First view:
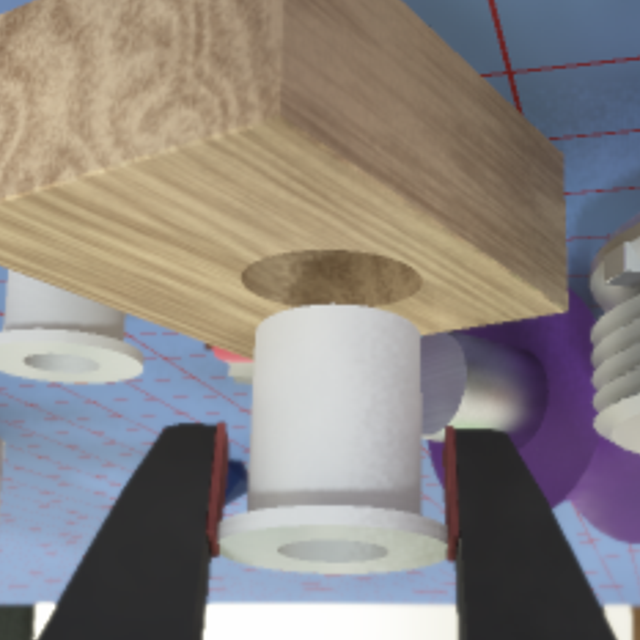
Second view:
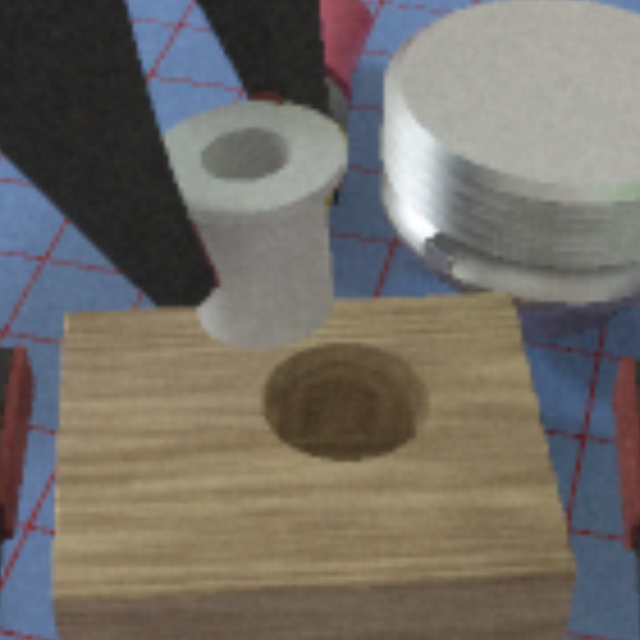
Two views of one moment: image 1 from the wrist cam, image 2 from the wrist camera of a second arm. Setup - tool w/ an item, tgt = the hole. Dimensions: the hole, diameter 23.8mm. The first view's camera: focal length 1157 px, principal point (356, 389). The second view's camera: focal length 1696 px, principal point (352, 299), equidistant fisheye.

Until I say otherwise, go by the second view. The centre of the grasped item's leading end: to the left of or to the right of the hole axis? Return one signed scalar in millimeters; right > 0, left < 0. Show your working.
Leading end at (266, 303), hole at (345, 400)
Gap along the axis ≈ 11.5 mm
Pushed straight in, it lands at (267, 362)
Its miss has a component of 77.9 px left
Scale that way ≈ 6.96 px/mm
Offset = 77.9 / 6.96 = 11.2 mm
Answer: -11.2
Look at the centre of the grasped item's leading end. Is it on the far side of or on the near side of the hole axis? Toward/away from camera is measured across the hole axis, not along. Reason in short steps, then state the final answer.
The second view: leading end at (266, 303), hole at (345, 400)
The first view: leading end at (338, 337), hole at (331, 282)
Let g be the gap along the axis, d the offset away from the second view's camera, and s the offset to the right in the second view
s ≈ -11.2 mm
In the second view it looks 13.2 mm out along the axis: 0.7 g + 0.71 d + 0.02 s = 13.2
In the first view it looks 6.5 mm out along the axis: 0.94 g - 0.17 d + 0.28 s = 6.5
Solving: g = 11.6 mm, d = 7.5 mm
Answer: far side
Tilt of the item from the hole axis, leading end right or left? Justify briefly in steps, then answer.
Leading end at (266, 303)
20 mm back along its center line: (250, 188)
If it were straight, that would be at (264, 192)
The difference has a component of 13.3 px left
At about 7.5 px/mm, that's 13.3 / 7.5 = 1.8 mm
Its tail end leans asin(1.8 / 20) = 5° that way, so its leading end points right
Answer: right
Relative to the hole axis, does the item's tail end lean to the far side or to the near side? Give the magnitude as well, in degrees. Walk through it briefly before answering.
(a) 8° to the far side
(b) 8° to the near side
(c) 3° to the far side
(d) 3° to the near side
If it were straight, the item would be seen about 48° from end-on
It's seen about 51° from end-on
Its tail end leans 51 - 48 = 3° to the far side, so its leading end points to the near side
Answer: c
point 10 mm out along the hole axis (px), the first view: (330, 355)
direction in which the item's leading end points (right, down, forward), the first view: [0.01, -0.94, 0.34]
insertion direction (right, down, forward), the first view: [0.02, -0.97, 0.24]
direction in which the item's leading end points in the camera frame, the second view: [0.07, 0.77, 0.63]
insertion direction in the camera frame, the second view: [-0.02, 0.74, 0.67]
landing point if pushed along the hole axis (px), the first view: (339, 245)
